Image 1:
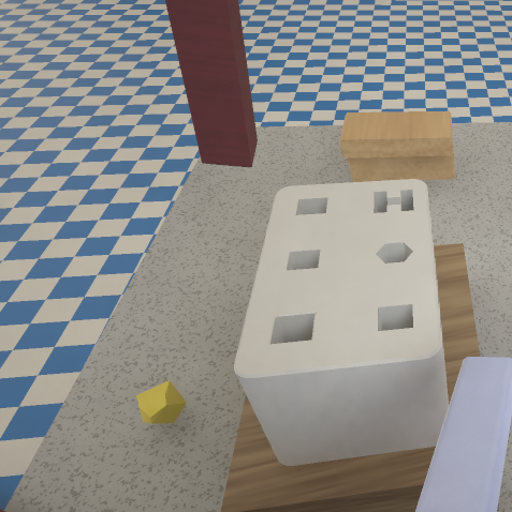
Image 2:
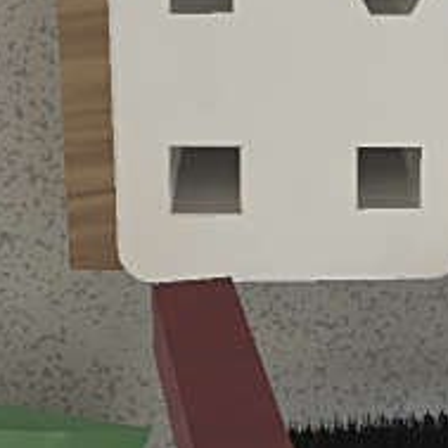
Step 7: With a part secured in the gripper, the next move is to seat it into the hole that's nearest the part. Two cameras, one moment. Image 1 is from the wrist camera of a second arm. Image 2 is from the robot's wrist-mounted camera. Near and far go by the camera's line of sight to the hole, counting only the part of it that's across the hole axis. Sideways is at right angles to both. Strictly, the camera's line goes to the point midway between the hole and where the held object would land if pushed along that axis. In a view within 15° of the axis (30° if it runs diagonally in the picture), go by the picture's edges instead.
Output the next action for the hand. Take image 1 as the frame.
Swing the part's rear end 7.3 degrees to the left and 10.3 degrees away from the viewer, pivoting on its leading end. Then guide it straight in.
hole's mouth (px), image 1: [292, 327]
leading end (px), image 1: [231, 154]
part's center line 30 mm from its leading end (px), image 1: [208, 29]
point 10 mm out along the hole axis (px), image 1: [284, 303]
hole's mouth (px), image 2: [205, 180]
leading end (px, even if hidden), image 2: [191, 312]
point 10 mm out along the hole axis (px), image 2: [203, 198]
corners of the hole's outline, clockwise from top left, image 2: [168, 146], [240, 145], [241, 213], [170, 214]
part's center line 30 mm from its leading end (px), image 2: [229, 440]
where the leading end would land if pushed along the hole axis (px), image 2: [205, 181]
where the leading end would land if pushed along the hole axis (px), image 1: [292, 327]

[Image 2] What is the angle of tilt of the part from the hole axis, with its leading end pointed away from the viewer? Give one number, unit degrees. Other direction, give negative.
-6.2

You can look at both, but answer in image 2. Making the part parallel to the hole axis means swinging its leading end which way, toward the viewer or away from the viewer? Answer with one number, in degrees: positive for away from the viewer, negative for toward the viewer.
+6.2
